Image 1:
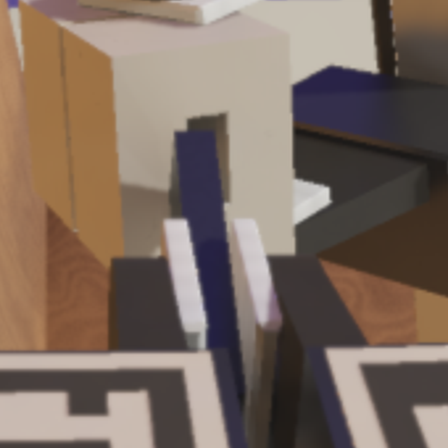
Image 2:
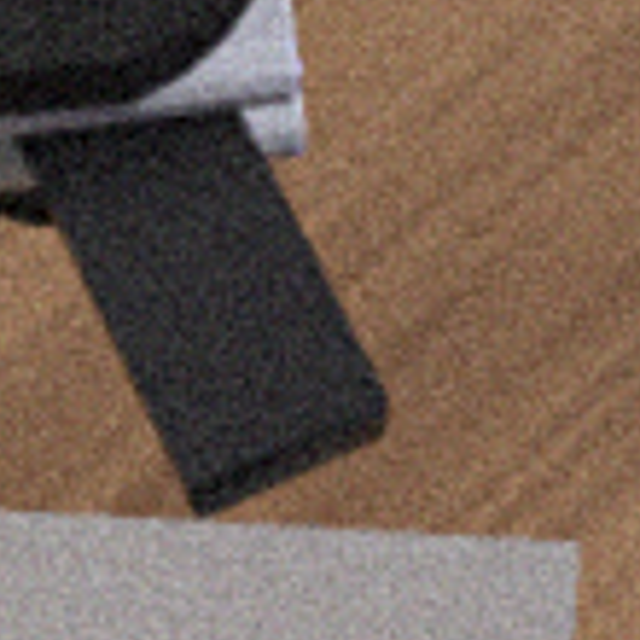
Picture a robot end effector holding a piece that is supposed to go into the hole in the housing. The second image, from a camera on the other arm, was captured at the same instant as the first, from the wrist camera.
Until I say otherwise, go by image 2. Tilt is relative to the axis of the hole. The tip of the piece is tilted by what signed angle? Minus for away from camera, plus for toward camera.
+17.6°
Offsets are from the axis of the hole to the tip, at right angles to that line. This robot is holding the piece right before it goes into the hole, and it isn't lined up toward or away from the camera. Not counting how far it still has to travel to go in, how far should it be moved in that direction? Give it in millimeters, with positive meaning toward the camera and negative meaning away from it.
+2 mm
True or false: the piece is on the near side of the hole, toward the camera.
False
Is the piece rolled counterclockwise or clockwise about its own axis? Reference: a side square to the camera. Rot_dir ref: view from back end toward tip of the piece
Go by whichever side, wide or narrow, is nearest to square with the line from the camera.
Counterclockwise
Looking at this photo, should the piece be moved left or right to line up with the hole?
It should be moved left.
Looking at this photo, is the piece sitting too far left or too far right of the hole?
It's sitting too far right.
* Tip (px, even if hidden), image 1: [190, 160]
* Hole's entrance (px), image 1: [208, 162]
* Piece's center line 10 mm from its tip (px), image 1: [200, 254]
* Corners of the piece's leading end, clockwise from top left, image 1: [178, 130], [208, 130], [202, 189], [173, 189]
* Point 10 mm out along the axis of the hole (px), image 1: [257, 197]
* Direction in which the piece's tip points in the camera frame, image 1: [-0.02, -0.71, 0.70]
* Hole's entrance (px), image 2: [261, 524]
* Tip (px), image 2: [295, 467]
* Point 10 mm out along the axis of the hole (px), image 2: [276, 228]
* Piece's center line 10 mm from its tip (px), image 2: [174, 224]
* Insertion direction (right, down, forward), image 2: [-0.05, 1.00, 0.02]
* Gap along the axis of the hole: 2 mm
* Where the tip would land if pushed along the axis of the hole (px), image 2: [292, 526]
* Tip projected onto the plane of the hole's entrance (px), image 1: [181, 153]
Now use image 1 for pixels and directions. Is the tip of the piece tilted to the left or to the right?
The tip is tilted to the right.
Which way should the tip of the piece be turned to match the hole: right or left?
Left
